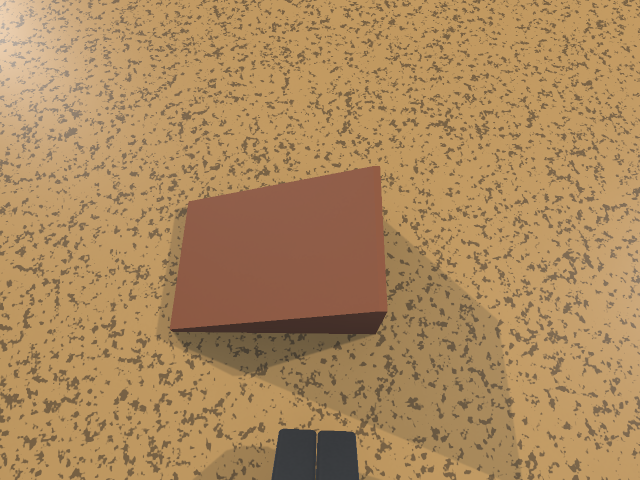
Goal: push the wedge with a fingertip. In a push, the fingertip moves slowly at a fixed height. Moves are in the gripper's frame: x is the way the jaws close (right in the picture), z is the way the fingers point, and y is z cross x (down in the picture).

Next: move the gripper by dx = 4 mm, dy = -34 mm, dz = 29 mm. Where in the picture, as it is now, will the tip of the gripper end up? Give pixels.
[336, 282]

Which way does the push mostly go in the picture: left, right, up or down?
up

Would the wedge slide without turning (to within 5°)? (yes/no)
no
